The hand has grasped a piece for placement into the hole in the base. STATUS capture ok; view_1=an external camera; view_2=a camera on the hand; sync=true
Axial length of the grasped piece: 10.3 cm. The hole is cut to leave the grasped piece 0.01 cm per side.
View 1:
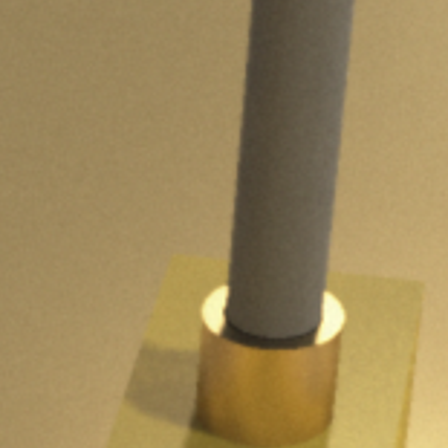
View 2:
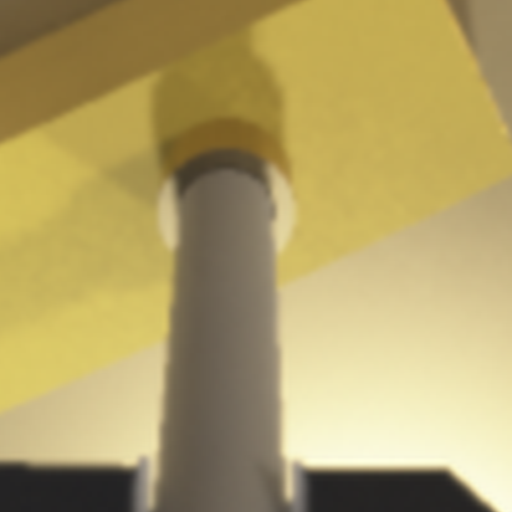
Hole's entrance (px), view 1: x=273, y=313
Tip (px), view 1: x=274, y=312
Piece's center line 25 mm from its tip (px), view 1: x=300, y=34
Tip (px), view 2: x=226, y=214
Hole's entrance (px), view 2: x=226, y=212
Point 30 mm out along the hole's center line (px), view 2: x=225, y=347
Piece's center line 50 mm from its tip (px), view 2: x=221, y=472
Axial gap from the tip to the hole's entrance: 0 mm
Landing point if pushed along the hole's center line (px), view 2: x=226, y=213
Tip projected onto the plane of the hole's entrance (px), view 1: x=274, y=313

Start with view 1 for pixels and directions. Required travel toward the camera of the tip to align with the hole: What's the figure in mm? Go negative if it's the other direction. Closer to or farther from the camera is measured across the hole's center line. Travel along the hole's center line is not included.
0
